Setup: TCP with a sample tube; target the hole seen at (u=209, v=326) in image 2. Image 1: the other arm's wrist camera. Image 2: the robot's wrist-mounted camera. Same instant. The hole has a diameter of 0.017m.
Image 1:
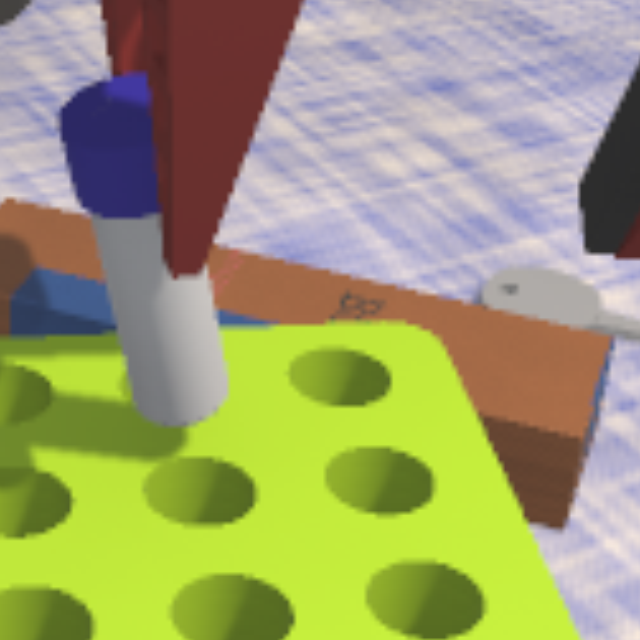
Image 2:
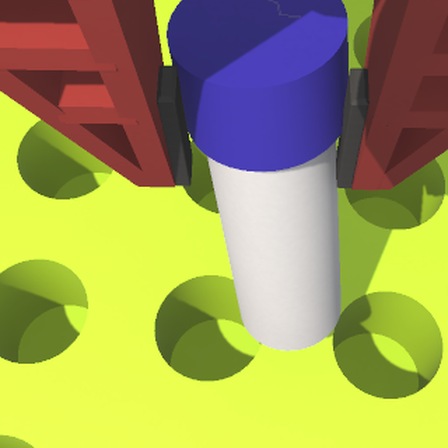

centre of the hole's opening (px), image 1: (200, 490)
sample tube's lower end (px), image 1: (182, 396)
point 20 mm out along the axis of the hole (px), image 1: (207, 380)
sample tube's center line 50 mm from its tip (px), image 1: (125, 127)
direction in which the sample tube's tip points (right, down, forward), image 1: [0.18, 0.75, 0.64]
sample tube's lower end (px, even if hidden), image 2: (291, 309)
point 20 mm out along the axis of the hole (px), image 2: (200, 282)
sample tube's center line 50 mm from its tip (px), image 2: (259, 46)
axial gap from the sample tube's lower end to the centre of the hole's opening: 8.6 mm
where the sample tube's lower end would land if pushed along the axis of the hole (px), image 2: (289, 326)
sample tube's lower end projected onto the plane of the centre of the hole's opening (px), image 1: (179, 442)
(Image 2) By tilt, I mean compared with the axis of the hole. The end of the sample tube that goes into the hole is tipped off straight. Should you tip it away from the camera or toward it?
away
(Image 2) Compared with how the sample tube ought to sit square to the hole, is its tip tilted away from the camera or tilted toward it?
Toward it
